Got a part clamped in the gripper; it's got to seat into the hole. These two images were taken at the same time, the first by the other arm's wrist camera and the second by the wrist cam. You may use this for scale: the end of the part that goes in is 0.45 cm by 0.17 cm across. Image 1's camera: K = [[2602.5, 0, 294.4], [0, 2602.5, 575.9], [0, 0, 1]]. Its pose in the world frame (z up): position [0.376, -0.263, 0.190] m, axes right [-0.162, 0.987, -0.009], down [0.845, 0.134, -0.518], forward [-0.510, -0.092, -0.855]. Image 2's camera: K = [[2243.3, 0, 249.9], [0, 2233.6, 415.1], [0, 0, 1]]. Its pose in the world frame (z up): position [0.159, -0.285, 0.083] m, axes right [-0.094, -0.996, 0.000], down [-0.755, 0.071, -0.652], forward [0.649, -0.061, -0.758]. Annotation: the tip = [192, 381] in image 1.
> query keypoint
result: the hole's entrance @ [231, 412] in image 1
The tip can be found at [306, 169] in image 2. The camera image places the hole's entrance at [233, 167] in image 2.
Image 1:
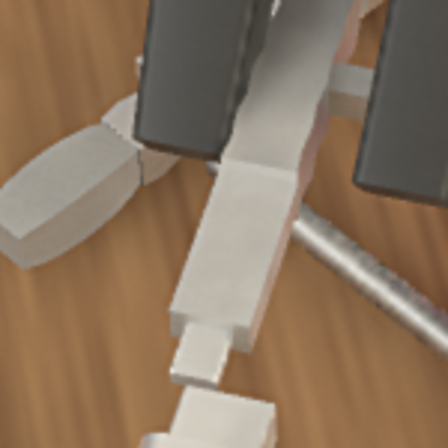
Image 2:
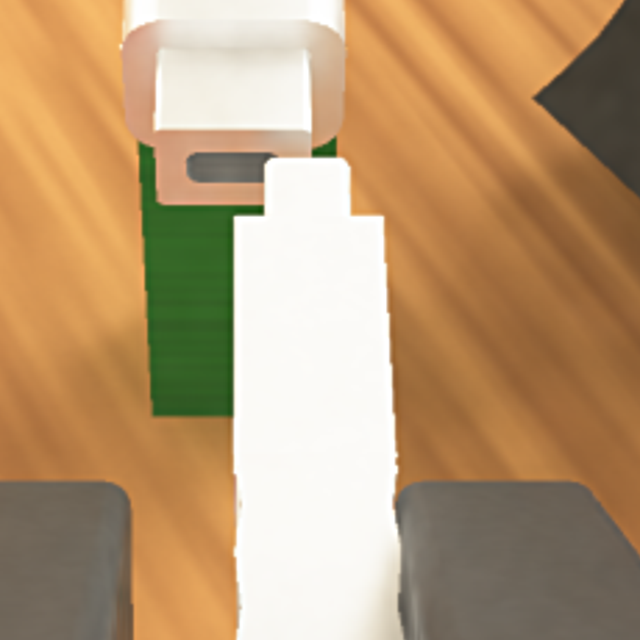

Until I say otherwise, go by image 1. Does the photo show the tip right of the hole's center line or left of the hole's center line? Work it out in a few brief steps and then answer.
Tip at [192, 381], hole at [231, 412]
Gap along the axis ≈ 1.5 mm
Pushed straight in, it lands at [188, 395]
Its miss has a component of 46.3 px left
Scale that way ≈ 11.3 px/mm
Offset = 46.3 / 11.3 = 4.1 mm
So: left
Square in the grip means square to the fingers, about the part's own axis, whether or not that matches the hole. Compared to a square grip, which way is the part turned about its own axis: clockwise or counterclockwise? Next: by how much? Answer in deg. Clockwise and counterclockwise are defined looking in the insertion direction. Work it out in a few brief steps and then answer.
Across its tip, its midline runs from [168, 376] to [217, 387]
Square in the fingers, that would run from [168, 376] to [217, 387]
So it's rolled about 0°
So: 0°
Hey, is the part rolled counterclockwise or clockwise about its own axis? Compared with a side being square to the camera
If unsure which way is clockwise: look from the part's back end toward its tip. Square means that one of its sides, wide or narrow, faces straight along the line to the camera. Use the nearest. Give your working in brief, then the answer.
Across its tip, its midline runs from [168, 376] to [217, 387]
Square to the camera, that would run from [168, 373] to [216, 390]
So it's rolled about 13° clockwise
So: clockwise
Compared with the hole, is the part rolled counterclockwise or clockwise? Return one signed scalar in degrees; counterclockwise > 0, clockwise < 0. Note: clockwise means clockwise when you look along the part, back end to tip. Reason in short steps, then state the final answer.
Across its tip, its midline runs from [168, 376] to [217, 387]
Matched to the hole, that would run from [168, 376] to [217, 387]
So it's rolled about 0°
So: 0
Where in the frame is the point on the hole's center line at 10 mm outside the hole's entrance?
[260, 324]
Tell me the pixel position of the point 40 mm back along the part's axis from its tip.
[306, 53]
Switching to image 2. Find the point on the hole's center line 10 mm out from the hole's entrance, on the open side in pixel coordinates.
[231, 301]
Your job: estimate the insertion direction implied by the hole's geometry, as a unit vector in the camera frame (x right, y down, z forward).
[0.00, -0.76, 0.65]
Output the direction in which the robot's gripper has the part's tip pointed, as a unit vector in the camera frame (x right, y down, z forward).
[0.00, -0.76, 0.65]
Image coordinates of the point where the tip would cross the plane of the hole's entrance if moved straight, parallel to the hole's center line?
[305, 149]
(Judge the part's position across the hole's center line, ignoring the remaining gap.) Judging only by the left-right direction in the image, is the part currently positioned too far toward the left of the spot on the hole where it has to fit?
No
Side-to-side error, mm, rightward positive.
3.9 mm
